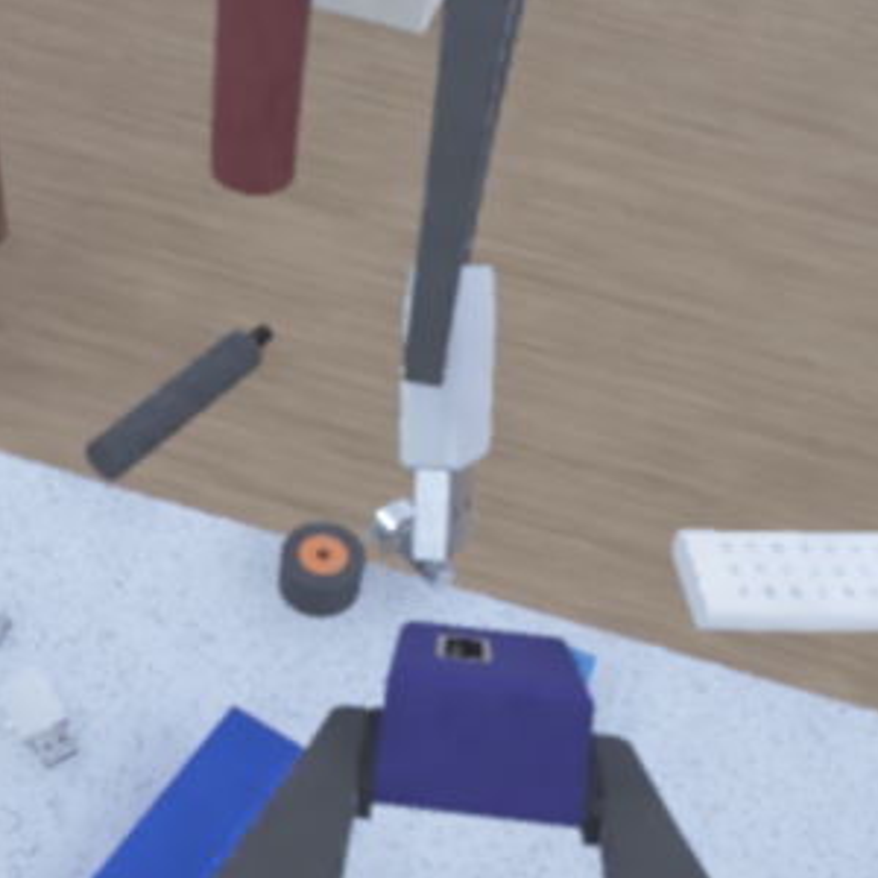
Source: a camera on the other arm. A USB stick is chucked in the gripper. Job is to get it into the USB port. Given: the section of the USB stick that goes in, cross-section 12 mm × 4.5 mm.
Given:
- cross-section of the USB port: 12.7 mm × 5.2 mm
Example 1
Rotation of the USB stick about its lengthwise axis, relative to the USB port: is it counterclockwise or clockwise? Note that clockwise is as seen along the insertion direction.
Clockwise
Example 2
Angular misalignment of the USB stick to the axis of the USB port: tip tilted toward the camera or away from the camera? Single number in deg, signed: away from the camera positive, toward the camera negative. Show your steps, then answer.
If it were straight, the USB stick would be seen about 83° from end-on
It's seen about 76° from end-on
Its back end leans 83 - 76 = 7° toward the camera, so its tip points away from the camera
Answer: +7
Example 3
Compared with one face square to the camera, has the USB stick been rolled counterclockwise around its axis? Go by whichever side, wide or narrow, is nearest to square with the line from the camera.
No
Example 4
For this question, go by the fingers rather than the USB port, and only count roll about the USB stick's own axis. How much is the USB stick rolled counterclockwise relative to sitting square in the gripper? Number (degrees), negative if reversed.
-16
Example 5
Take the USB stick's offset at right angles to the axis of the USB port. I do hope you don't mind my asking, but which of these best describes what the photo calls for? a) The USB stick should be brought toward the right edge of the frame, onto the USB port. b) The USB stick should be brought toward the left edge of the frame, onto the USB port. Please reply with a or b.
a
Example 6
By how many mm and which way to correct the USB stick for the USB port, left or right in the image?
4.0 mm right
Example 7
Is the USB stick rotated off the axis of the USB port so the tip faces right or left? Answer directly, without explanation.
Right
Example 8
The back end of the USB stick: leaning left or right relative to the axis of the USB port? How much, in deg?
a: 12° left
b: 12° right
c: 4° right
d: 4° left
d
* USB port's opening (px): (464, 647)
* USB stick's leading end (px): (442, 550)
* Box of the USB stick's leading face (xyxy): [411, 538, 471, 563]
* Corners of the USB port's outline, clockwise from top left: (444, 636), (483, 640), (484, 660), (443, 656)
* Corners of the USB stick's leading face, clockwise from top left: (411, 559), (439, 538), (471, 542), (446, 563)
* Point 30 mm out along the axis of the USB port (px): (487, 417)
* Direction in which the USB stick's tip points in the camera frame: [-0.03, 0.99, 0.16]
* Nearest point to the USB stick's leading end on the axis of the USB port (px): (473, 553)
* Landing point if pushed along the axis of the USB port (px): (433, 644)
